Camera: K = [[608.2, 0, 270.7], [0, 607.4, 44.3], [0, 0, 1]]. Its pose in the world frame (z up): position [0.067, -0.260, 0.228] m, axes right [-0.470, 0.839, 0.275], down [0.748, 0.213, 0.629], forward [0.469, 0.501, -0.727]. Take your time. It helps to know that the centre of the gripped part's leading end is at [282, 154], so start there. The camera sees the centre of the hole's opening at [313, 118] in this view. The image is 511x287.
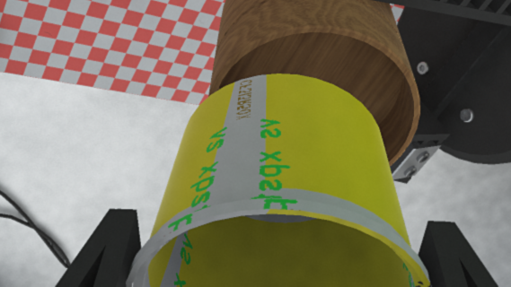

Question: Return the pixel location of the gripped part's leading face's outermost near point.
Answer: [276, 73]
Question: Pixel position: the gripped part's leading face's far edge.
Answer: [286, 222]
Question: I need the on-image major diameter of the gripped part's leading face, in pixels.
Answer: 200
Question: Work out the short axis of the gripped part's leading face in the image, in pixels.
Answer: 147
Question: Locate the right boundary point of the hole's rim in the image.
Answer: [413, 114]
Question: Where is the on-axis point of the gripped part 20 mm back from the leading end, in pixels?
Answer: [280, 230]
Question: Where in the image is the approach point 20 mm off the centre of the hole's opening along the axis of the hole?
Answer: [318, 180]
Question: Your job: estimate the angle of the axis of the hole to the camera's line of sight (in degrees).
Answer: 39
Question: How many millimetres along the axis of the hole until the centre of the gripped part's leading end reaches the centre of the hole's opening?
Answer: 13 mm
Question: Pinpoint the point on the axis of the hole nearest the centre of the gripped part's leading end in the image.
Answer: [316, 155]
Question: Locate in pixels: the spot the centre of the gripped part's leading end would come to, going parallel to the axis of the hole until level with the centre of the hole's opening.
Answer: [281, 117]
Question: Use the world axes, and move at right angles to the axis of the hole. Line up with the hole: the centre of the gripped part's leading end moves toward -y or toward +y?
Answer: +y
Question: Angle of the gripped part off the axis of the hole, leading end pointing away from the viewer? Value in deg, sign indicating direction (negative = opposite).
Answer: -1
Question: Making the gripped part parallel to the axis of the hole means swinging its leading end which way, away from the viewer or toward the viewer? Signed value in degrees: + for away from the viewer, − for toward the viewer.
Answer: 1
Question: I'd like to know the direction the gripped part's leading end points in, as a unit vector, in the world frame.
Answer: [-0.03, 0.33, -0.94]
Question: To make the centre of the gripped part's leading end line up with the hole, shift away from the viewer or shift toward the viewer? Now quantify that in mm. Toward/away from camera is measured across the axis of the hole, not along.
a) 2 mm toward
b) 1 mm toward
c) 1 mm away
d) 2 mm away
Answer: c
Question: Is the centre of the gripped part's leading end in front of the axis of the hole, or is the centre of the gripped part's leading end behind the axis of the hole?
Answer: In front
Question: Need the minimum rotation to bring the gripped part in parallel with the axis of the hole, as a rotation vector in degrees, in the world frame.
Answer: [-1, -2, -1]
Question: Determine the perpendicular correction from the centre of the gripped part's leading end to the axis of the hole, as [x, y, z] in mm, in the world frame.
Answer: [-3.1, 6.1, 2.1]
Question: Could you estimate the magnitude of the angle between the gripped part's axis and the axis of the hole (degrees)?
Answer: 2
